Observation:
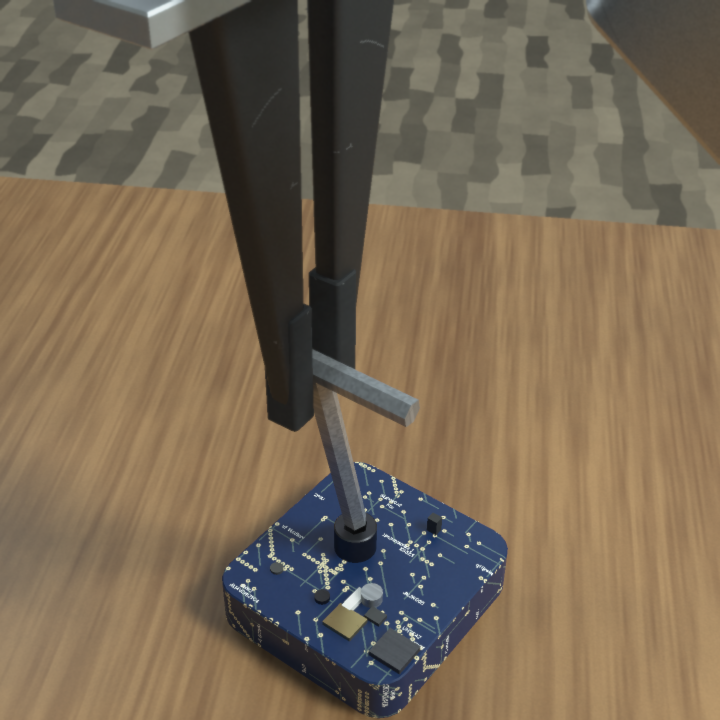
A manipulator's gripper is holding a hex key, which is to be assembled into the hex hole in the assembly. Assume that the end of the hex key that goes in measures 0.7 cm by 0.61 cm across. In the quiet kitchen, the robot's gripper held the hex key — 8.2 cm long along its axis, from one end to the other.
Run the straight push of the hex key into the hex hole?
Not yet. Swing the hex key's top 7.2 deg to the right and 15.1 deg away from the viewer, pivoting on its leading end. Turn it 2.7 deg clockwise, as seen from its top. Then push it straight in.
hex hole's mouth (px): [355, 525]
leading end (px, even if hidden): [355, 520]
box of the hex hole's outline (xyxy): [343, 516, 367, 534]
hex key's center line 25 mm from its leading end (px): [344, 478]
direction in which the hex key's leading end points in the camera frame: [0.12, 0.58, 0.80]
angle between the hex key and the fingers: 16.7 deg
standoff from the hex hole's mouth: 2.1 mm
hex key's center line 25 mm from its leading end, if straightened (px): [356, 459]
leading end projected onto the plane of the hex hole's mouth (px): [355, 525]
